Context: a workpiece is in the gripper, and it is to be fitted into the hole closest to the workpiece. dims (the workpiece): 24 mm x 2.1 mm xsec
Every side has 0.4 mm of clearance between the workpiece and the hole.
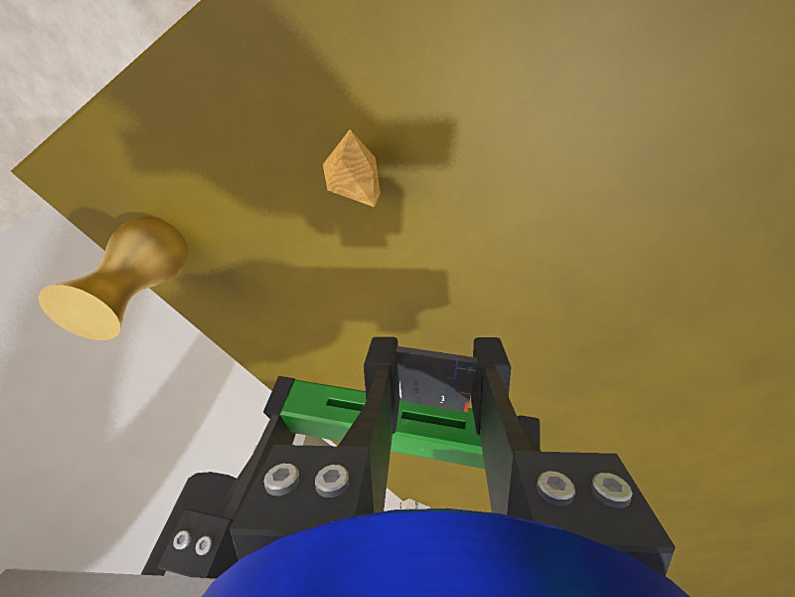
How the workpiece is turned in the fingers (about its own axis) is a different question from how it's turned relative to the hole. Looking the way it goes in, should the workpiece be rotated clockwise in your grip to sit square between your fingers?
No
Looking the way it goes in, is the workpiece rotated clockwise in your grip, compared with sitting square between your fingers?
Yes
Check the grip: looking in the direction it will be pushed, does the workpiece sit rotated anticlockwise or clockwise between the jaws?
It sits rotated clockwise between the jaws.
